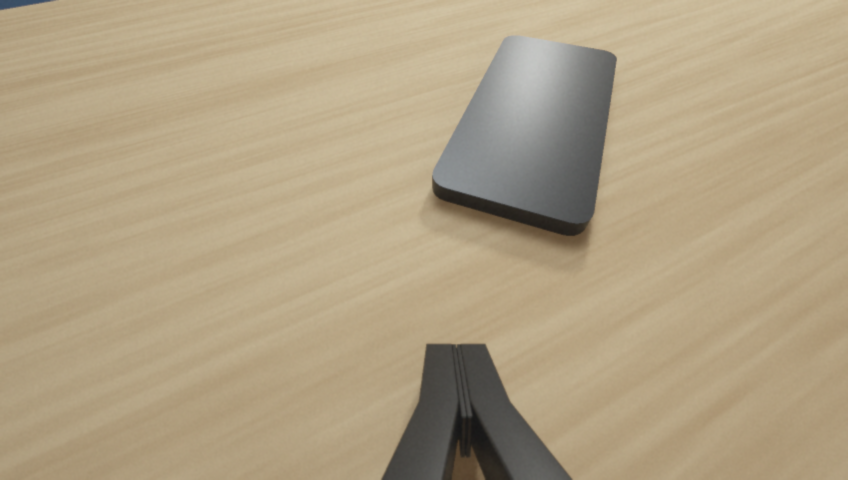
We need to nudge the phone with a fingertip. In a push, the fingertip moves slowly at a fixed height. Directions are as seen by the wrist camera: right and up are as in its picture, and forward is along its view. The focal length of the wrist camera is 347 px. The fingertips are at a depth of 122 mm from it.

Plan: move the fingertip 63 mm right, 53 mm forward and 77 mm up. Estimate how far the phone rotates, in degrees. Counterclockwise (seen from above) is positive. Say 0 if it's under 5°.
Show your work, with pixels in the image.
The push goes from [455, 359] to [569, 171].
In the image, it goes mostly up.
The center of mass is at [536, 113].
The push's line passes right of the center of mass.
Pushing up, right of the center of mass, turns it counterclockwise.
Answer: 14
